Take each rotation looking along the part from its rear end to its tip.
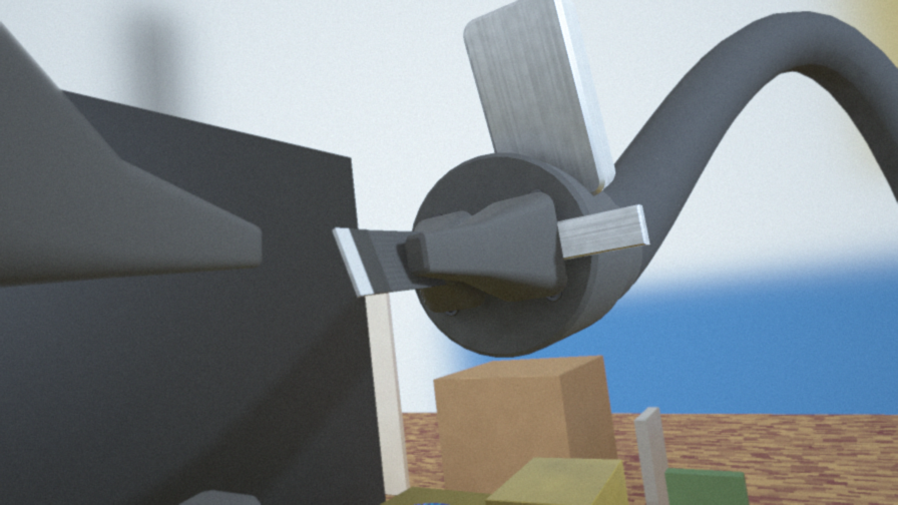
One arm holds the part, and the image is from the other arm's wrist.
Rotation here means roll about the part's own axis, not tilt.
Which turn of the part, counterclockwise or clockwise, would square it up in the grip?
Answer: counterclockwise
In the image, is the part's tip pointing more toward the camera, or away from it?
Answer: toward
